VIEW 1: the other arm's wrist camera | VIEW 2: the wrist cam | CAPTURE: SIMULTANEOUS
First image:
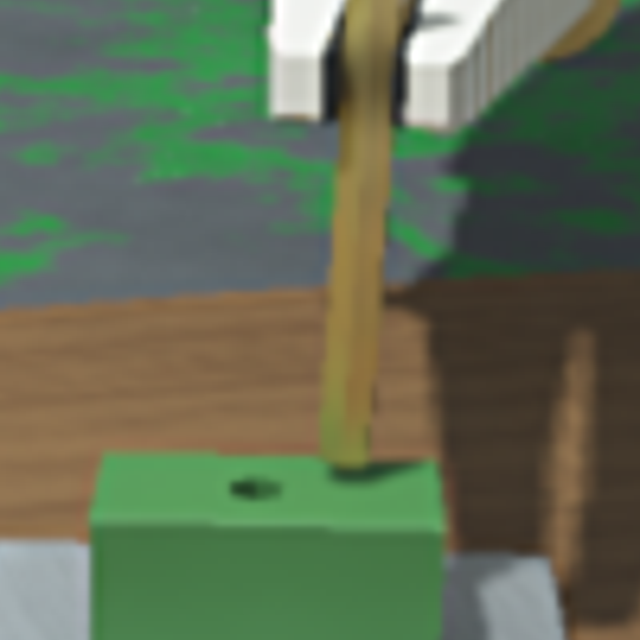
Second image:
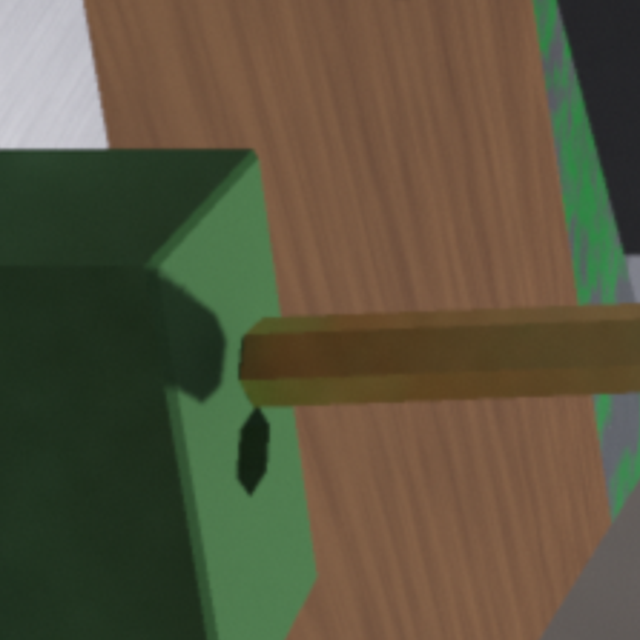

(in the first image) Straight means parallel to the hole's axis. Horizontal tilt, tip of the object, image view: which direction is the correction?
Right
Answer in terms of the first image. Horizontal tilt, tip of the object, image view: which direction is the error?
Left
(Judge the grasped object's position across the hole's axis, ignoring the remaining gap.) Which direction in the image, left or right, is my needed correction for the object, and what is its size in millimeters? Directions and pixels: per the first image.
Left, 11 mm
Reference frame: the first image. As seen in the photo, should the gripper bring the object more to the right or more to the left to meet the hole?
It should bring it more to the left.
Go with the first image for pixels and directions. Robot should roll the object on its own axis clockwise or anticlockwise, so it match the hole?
anticlockwise
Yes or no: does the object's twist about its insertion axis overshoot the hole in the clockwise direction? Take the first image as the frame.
Yes
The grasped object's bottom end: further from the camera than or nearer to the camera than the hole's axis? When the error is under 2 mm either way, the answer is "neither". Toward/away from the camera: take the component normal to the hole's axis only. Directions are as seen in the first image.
further
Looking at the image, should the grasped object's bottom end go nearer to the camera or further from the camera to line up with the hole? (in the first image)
nearer
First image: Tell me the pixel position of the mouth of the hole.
[256, 489]
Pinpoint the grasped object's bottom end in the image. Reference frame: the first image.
[343, 458]
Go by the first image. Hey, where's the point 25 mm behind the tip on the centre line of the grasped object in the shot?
[357, 267]
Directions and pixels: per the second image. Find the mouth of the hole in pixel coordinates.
[253, 450]
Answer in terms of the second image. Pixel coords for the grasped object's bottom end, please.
[253, 362]
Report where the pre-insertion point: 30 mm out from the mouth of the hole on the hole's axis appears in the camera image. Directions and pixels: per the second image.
[622, 450]
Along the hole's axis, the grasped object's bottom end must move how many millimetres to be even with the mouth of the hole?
3 mm
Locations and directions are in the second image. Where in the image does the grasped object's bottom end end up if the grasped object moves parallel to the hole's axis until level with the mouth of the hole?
[217, 362]
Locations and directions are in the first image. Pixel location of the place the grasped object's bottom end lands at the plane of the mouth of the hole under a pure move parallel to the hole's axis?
[343, 479]
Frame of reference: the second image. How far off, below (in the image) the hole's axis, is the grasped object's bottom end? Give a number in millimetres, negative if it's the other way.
-7
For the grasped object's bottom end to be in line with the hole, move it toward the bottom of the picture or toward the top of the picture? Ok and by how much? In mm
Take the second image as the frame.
7 mm down
